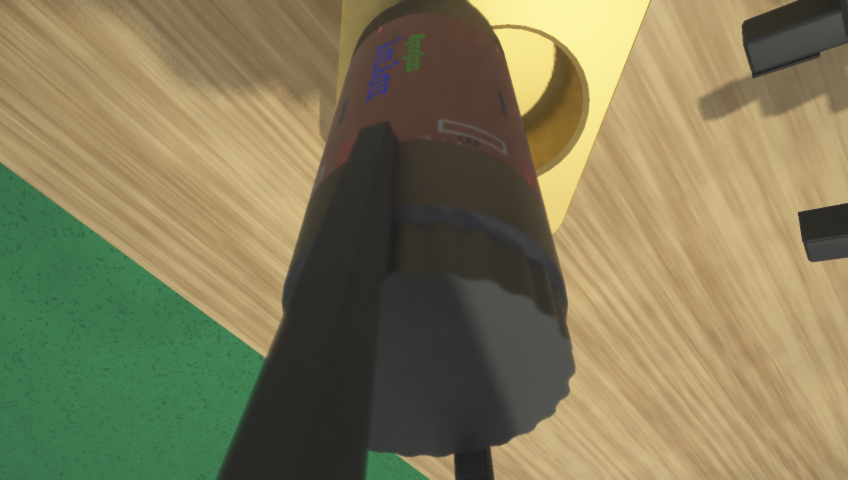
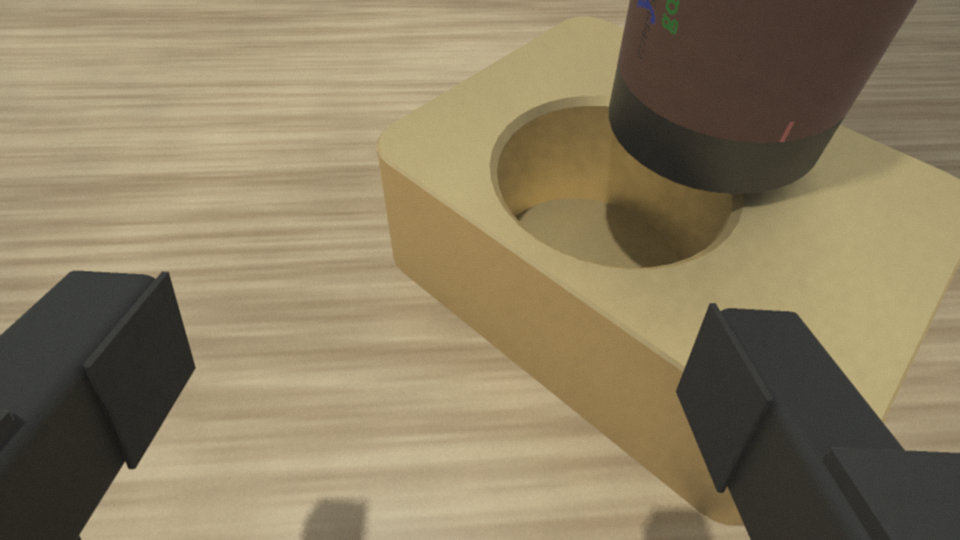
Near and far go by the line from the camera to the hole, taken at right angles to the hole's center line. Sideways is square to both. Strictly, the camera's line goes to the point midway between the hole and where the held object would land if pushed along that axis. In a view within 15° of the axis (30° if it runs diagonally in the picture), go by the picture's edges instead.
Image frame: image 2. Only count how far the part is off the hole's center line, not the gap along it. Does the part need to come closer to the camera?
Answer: Yes.

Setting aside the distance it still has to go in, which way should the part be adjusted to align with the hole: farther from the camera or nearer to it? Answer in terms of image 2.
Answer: Nearer

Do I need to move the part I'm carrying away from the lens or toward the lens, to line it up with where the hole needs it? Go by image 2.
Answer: I need to move it toward the lens.

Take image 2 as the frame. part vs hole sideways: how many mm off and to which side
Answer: 18.7 mm, right

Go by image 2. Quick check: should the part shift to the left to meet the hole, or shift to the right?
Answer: It should shift to the left.

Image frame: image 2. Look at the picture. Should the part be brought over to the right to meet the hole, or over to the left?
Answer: left

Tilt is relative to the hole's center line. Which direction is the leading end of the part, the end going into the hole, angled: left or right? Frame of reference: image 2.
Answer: right

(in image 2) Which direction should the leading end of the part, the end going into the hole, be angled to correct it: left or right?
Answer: left

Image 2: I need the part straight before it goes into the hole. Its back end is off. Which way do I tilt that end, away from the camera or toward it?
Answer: Away from the camera.
